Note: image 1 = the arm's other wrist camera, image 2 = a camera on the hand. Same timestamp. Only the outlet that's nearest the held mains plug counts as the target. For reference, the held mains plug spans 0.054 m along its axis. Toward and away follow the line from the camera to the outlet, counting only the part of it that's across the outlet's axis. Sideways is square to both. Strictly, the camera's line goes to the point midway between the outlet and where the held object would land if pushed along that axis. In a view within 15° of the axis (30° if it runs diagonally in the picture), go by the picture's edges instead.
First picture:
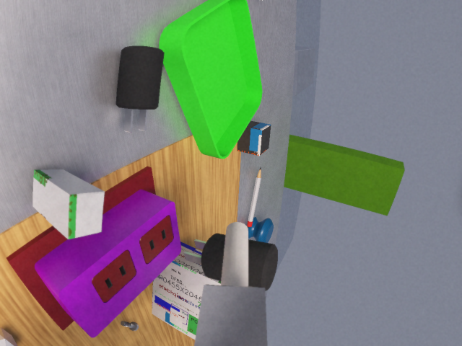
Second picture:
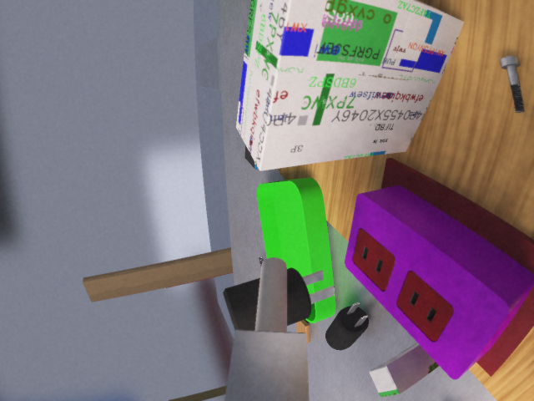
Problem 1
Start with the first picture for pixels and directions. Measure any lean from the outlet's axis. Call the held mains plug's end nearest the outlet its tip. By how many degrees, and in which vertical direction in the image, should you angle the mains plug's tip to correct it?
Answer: 8° up
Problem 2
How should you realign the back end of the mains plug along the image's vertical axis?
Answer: Tilt it down
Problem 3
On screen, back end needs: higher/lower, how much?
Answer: Lower, 8°
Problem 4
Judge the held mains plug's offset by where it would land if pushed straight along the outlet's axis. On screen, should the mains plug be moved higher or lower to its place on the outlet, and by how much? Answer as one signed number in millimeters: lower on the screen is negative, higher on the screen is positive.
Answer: -3.6 mm
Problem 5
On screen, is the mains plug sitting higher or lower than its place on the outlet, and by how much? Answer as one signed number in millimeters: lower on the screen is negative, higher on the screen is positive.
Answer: +3.6 mm
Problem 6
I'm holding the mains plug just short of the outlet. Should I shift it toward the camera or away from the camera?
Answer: I should shift it away from the camera.
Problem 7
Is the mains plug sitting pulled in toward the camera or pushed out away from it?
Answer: Pulled in toward the camera, 4.5 mm.
